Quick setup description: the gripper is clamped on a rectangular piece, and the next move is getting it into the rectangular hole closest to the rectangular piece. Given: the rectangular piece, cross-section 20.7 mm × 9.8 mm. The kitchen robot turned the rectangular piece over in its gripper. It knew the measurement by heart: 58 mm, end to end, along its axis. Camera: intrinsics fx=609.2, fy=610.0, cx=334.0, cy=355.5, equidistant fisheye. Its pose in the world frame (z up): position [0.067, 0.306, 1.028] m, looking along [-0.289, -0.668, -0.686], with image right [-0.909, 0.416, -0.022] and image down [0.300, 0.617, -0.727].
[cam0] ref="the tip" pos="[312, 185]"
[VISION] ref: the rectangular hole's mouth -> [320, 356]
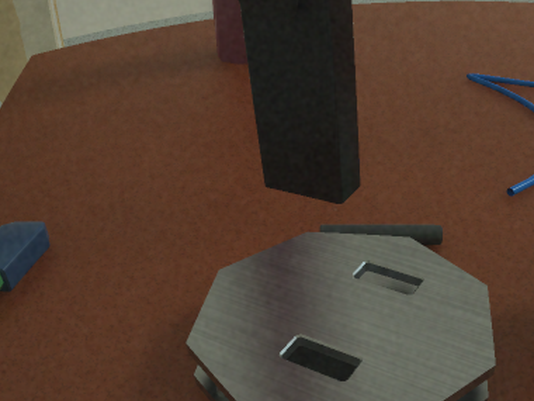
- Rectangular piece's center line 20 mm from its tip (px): [304, 105]
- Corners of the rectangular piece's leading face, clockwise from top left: [263, 186], [286, 167], [362, 184], [341, 205]
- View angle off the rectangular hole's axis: 47 deg
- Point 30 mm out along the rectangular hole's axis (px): [316, 270]
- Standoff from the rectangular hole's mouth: 53.9 mm
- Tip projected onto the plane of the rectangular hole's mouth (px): [320, 356]
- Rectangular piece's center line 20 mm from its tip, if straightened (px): [308, 103]
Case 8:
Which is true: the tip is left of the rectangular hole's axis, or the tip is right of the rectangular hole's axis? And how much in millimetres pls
0.0 mm
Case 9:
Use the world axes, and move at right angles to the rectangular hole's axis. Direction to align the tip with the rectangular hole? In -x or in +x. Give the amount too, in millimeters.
0.0 mm
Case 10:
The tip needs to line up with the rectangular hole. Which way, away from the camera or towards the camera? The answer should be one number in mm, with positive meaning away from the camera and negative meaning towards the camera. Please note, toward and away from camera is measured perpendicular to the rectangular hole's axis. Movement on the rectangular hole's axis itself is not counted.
-0.1
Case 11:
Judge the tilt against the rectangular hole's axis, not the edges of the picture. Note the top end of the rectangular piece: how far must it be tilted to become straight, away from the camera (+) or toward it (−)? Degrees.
3°
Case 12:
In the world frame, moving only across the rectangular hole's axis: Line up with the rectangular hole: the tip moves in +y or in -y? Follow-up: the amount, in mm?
0.1 mm +y
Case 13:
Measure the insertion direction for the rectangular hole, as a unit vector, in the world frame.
[0.00, 0.00, -1.00]
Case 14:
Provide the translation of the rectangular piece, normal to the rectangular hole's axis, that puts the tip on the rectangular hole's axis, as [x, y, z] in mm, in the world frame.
[0.0, 0.1, 0.0]
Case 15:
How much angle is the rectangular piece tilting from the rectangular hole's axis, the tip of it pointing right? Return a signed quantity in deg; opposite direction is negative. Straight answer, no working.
2
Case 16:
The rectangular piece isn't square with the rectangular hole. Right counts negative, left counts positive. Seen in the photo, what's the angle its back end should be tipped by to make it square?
-2°
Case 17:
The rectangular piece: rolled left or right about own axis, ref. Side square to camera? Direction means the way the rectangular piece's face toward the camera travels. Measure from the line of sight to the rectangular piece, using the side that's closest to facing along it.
Left
